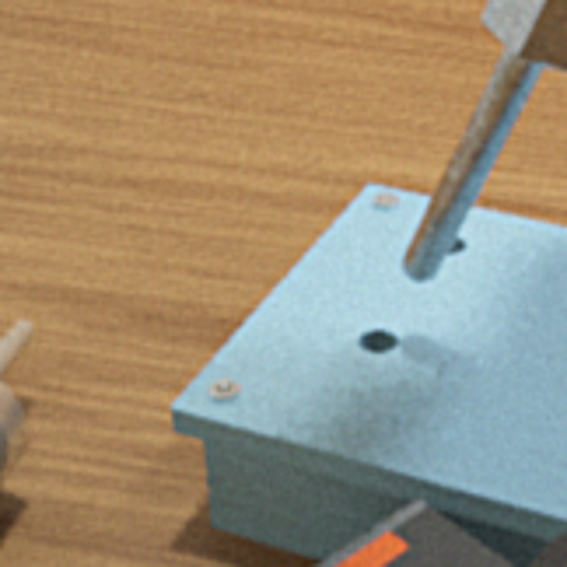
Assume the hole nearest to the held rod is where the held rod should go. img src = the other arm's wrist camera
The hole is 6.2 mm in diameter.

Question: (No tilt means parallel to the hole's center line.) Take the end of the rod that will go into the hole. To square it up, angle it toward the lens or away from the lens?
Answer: Toward the lens

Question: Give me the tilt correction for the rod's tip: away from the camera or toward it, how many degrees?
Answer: Toward the camera, 7°

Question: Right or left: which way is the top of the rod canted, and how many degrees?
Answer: Right, 20 degrees

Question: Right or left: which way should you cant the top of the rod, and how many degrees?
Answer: Left, 20 degrees

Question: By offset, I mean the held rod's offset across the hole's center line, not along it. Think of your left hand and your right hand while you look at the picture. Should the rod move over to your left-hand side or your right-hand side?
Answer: It should move over to the left-hand side.

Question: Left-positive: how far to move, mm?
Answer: 5.2 mm
